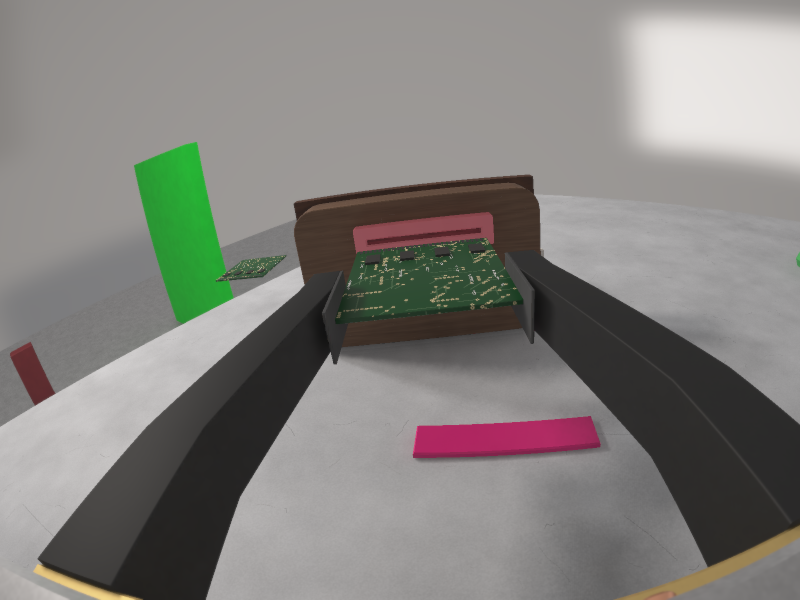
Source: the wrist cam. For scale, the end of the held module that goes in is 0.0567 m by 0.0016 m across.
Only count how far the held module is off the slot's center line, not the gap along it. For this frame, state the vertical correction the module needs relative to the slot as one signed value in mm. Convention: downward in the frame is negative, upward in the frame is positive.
-3.1 mm
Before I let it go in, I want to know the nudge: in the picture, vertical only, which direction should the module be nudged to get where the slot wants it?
Down
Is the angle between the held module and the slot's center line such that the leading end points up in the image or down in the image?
up
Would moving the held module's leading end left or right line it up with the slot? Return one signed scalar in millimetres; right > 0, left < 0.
2.0
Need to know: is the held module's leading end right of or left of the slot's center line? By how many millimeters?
left, 2.0 mm
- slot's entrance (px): [424, 236]
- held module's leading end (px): [422, 245]
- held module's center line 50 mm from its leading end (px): [427, 293]
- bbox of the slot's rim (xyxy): [366, 228, 481, 245]
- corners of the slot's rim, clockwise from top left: [366, 240], [481, 228], [481, 233], [367, 245]
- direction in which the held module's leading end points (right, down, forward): [0.01, -0.43, 0.90]
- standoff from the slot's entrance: 27.6 mm
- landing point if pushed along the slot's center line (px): [420, 230]
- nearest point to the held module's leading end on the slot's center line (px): [426, 252]
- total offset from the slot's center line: 3.7 mm
